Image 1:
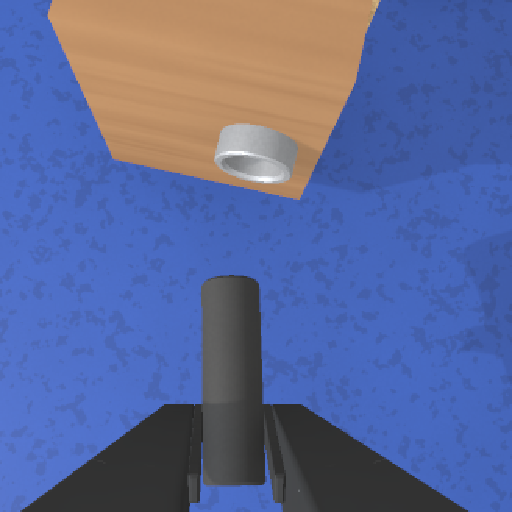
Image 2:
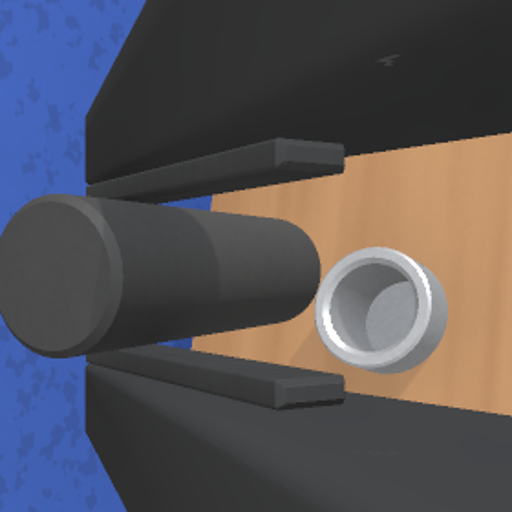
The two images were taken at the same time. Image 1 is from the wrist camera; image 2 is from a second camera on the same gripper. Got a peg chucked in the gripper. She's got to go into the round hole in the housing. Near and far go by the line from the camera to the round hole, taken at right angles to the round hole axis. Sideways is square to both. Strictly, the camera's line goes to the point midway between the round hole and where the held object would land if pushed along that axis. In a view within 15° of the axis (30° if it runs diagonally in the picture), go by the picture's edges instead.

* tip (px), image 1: [230, 283]
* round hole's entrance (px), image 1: [252, 169]
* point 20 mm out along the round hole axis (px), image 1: [233, 253]
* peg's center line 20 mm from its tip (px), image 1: [232, 372]
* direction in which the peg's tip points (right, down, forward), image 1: [-0.01, -0.96, 0.28]
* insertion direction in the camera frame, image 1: [0.22, -0.97, 0.13]
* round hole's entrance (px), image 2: [368, 306]
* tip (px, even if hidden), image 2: [272, 270]
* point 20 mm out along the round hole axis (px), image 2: [301, 276]
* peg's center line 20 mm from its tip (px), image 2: [193, 272]
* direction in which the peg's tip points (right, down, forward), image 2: [0.55, -0.01, 0.84]
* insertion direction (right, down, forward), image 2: [0.65, 0.22, 0.73]
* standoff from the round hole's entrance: 26.6 mm
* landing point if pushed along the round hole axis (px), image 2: [366, 311]
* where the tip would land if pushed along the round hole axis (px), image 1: [255, 170]

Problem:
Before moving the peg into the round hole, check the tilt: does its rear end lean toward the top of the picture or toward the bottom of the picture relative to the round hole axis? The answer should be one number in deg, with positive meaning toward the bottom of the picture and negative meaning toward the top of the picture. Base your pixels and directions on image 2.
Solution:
+9

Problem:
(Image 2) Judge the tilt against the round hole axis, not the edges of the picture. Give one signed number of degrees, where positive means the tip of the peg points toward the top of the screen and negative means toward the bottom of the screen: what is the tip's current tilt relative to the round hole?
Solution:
9

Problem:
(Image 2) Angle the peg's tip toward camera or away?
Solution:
toward

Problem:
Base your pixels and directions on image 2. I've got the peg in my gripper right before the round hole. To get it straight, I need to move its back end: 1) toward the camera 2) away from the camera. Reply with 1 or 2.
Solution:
2

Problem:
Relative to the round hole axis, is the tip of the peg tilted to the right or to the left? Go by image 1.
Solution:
left

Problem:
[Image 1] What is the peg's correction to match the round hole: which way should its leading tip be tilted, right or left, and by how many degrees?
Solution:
Right, 13 degrees
